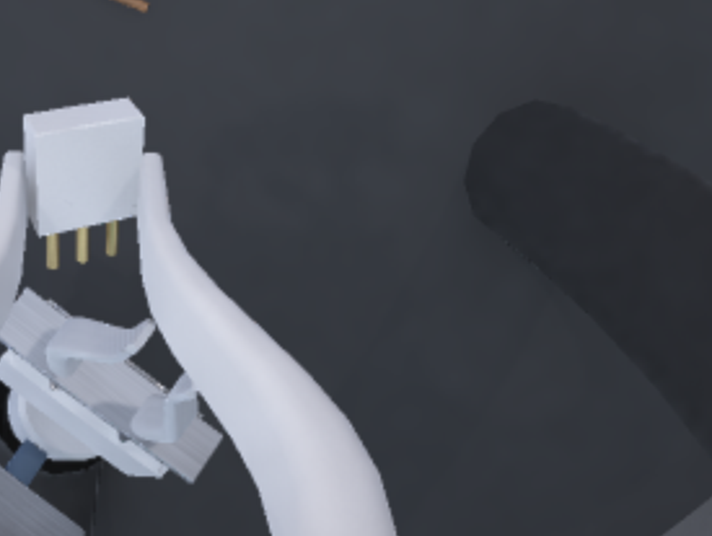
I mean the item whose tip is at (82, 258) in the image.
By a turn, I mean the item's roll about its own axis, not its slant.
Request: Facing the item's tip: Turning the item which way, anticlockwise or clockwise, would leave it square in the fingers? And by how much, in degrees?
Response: Anticlockwise, 20°

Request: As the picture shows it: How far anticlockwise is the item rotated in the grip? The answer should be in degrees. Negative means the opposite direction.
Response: 20

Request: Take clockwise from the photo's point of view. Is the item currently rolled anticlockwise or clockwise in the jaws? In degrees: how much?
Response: Anticlockwise, 20°

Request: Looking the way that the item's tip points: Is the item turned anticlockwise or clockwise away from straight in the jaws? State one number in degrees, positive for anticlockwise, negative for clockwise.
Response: 20
